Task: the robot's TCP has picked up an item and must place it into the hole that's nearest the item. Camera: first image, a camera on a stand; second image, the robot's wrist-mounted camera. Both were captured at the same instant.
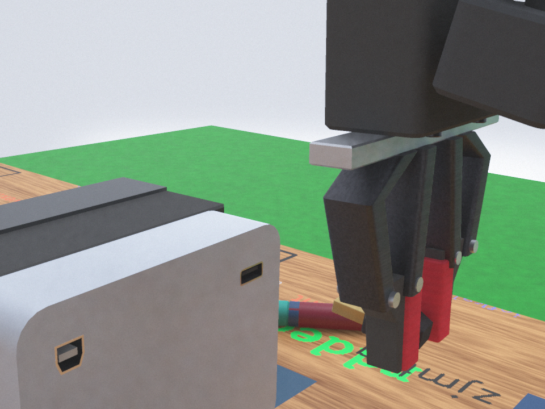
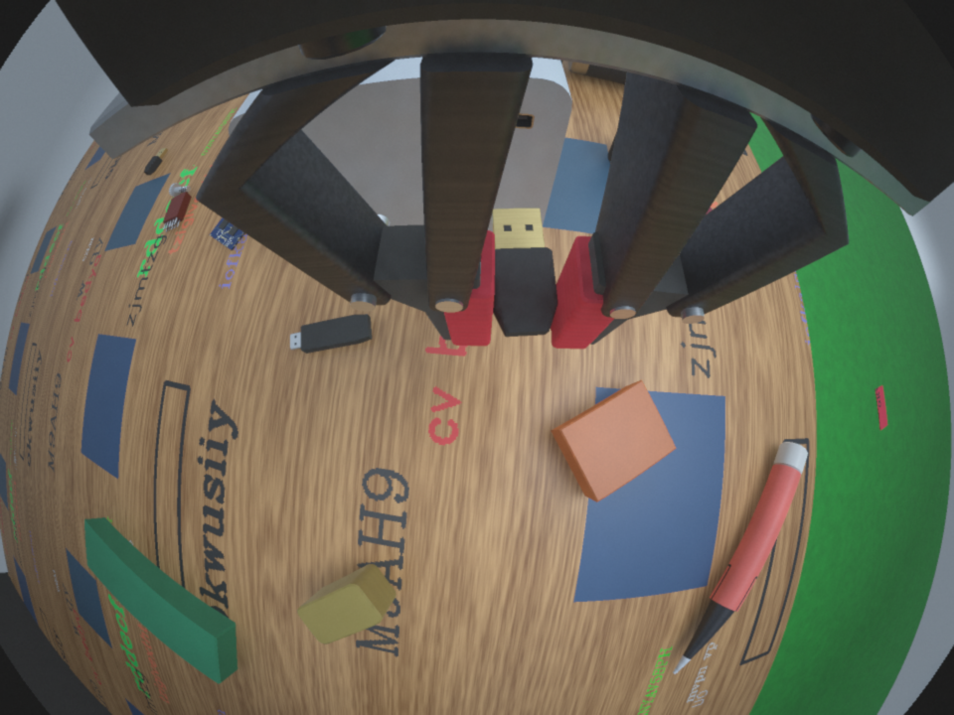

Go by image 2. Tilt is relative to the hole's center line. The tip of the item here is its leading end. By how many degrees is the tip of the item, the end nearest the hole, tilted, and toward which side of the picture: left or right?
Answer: 4° to the left
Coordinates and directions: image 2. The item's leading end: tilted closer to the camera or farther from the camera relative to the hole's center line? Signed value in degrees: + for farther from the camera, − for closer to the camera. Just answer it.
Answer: -9
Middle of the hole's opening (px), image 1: (251, 273)
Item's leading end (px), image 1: (340, 300)
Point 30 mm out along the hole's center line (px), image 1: (318, 293)
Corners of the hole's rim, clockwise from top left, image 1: (241, 271), (262, 262), (261, 275), (240, 284)
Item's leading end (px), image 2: (515, 211)
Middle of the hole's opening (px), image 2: (511, 120)
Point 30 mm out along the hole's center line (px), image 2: (514, 186)
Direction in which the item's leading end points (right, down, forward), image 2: [-0.06, -1.00, 0.08]
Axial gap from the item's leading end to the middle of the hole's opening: 38.7 mm
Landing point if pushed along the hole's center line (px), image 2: (511, 120)
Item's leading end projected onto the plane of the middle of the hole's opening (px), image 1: (251, 273)
